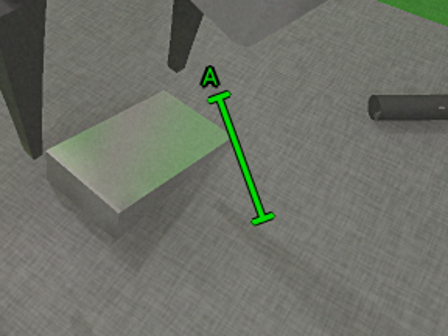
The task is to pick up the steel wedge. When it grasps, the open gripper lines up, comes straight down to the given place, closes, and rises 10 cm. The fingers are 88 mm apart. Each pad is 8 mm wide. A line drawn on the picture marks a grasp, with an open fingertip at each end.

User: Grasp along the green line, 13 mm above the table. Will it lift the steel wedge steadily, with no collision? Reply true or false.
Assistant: false
